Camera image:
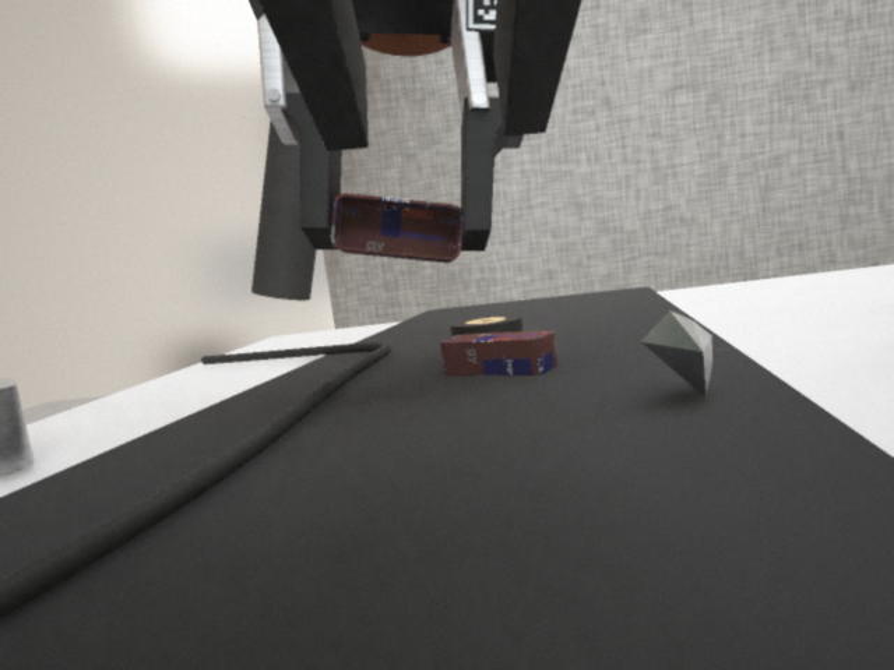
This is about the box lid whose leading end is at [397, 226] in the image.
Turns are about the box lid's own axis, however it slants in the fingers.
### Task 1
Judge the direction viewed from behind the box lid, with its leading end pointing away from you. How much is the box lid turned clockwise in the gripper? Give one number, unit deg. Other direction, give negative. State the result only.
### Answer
-4.8
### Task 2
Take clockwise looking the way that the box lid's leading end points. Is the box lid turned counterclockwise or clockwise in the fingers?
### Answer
counterclockwise
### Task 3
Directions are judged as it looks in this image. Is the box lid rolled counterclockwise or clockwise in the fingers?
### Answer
clockwise
